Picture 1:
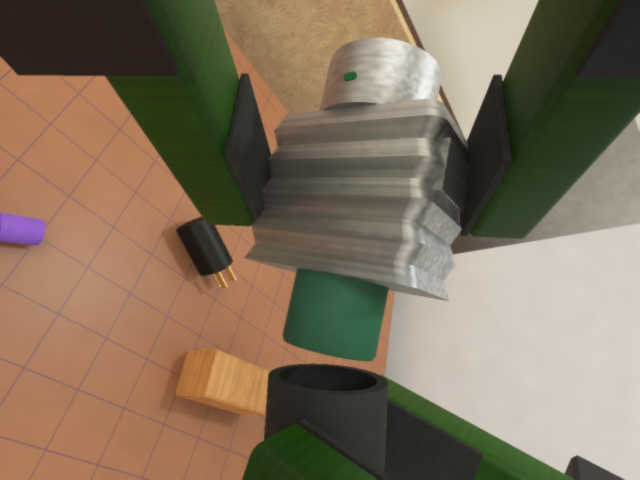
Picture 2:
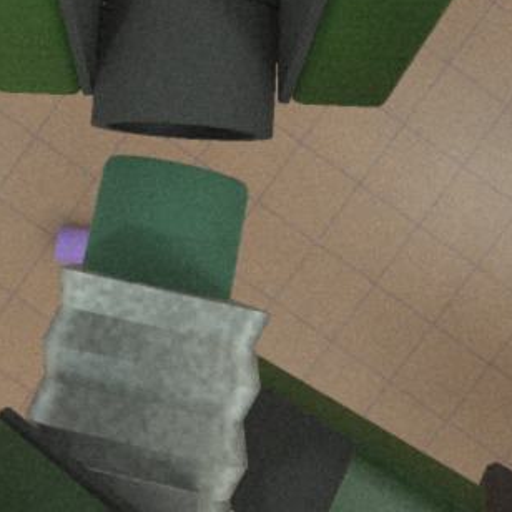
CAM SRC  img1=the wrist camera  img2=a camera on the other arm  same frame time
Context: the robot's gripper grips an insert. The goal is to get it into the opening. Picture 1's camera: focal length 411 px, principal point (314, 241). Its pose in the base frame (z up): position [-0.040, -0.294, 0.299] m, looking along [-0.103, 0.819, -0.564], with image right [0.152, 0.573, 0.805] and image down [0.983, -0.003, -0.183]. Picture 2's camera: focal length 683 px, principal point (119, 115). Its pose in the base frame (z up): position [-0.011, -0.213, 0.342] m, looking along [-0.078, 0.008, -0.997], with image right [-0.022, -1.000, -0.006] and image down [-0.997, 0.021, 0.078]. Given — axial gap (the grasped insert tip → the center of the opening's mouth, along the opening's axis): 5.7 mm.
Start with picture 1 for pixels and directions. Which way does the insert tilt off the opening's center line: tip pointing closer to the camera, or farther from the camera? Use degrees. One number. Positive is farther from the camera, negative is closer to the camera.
-3

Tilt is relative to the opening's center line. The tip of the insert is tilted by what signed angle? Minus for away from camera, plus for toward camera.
+3°

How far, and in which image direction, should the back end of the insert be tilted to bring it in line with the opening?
9° to the left

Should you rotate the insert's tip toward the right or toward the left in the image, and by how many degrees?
Toward the right, 9°

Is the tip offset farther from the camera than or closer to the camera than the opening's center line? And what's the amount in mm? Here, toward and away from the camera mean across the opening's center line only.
Farther, 0.2 mm

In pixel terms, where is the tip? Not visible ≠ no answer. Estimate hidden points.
(327, 349)

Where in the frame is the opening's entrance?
(327, 377)

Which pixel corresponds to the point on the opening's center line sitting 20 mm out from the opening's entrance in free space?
(332, 282)

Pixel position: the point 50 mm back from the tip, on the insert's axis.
(372, 130)

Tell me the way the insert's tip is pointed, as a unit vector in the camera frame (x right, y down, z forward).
[-0.21, 0.97, -0.13]

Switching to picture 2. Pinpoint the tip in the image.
(177, 172)

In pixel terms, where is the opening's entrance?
(180, 131)

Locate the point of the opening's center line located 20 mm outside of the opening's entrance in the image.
(170, 277)

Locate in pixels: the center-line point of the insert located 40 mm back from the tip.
(116, 477)

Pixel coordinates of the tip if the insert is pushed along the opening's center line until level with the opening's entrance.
(179, 131)

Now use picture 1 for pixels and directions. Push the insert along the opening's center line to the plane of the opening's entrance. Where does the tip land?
(326, 376)

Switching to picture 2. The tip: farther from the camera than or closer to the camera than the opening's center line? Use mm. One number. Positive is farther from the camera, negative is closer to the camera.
0.4
